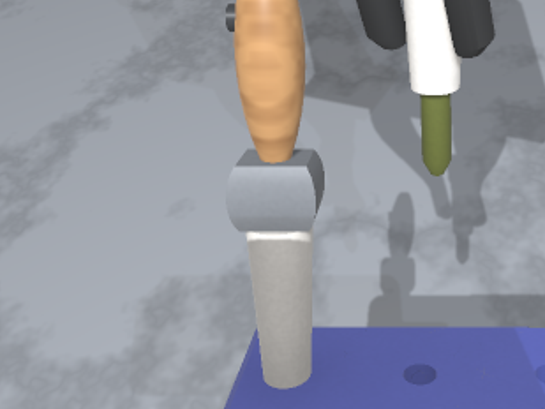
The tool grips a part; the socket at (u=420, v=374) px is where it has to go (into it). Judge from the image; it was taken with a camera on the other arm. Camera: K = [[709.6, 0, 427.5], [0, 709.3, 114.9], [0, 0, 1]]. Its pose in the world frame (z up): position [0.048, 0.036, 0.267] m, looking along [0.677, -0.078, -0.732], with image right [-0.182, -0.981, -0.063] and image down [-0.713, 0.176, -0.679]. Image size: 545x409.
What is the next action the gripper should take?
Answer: Tilt the part's tail end 7 deg farther from the camera, pivoting on its tip. Move the part 2.3 mm left and 9.2 mm closer to the camera. Then push it straight in.
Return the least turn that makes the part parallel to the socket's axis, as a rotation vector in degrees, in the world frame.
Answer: [3, 7, 0]
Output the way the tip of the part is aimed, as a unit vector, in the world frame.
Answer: [-0.40, 0.11, -0.91]
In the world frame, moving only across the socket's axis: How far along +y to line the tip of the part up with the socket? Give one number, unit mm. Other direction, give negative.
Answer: 3.4
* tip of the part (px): [437, 172]
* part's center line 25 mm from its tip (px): [433, 11]
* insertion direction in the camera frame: [-0.01, 0.96, 0.27]
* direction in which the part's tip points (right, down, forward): [0.02, 0.92, 0.39]
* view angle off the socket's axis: 54 deg
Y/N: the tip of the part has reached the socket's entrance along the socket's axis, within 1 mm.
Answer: no
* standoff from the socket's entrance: 28.7 mm
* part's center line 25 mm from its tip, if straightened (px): [439, 6]
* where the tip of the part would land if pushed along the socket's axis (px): [435, 339]
